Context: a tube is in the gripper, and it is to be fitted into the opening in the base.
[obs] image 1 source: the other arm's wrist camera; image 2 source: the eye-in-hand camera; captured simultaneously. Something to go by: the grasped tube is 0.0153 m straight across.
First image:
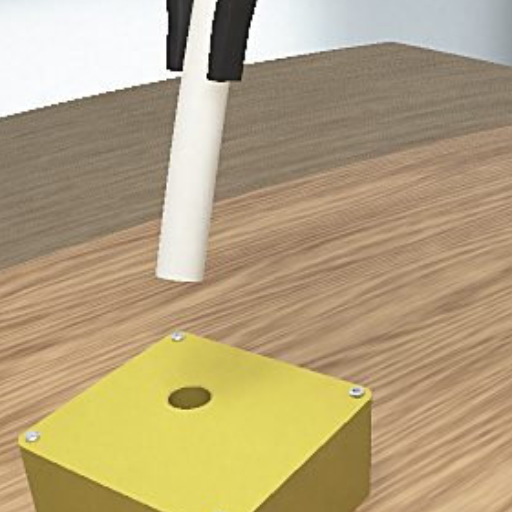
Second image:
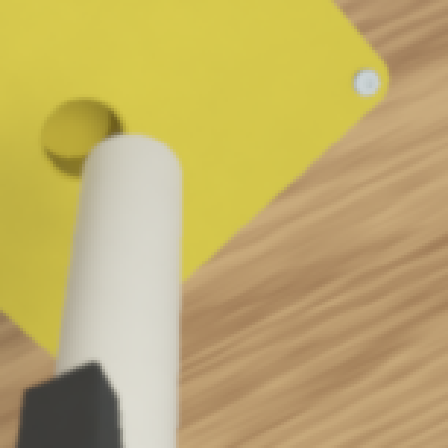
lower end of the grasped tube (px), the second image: (132, 177)
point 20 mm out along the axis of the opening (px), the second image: (102, 167)
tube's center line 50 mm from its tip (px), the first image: (199, 122)
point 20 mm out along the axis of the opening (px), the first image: (183, 346)
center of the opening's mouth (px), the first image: (189, 395)
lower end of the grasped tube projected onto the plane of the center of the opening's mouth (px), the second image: (82, 107)
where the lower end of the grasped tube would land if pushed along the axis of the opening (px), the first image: (192, 405)
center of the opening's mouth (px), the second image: (84, 139)
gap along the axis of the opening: 49.1 mm
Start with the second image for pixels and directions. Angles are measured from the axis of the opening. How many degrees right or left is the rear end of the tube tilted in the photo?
13° left.
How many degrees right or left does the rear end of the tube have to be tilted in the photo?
13° right.
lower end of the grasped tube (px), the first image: (179, 277)
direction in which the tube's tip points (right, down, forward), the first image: [-0.15, 0.96, 0.25]
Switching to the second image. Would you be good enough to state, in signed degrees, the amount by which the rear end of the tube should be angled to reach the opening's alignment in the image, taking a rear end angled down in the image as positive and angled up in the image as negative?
-15°
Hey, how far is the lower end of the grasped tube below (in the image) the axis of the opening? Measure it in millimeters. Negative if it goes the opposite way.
-6.5
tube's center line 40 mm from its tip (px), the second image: (119, 335)
